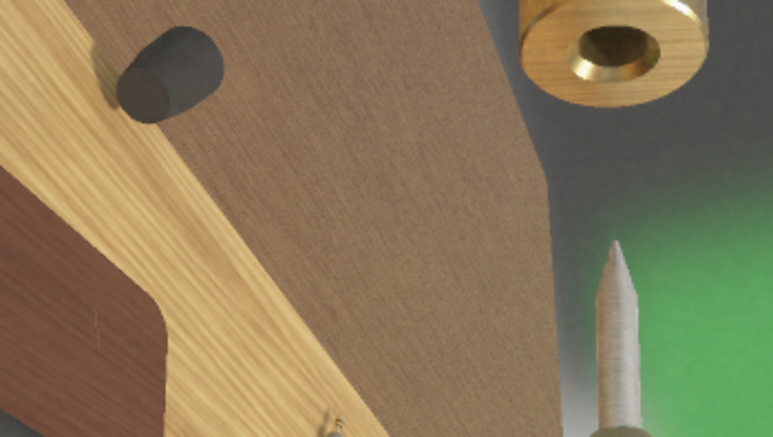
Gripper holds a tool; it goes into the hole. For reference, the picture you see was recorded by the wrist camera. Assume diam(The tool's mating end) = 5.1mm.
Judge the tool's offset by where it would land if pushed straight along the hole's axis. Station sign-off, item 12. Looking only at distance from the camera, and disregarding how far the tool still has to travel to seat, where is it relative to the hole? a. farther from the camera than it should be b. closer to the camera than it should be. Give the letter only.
a
